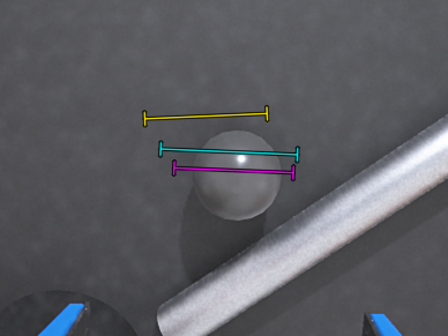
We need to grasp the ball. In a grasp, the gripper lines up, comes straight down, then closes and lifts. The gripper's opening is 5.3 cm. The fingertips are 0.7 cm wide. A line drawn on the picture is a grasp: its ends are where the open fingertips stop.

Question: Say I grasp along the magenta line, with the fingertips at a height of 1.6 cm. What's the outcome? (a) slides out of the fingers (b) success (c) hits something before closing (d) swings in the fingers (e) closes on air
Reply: b
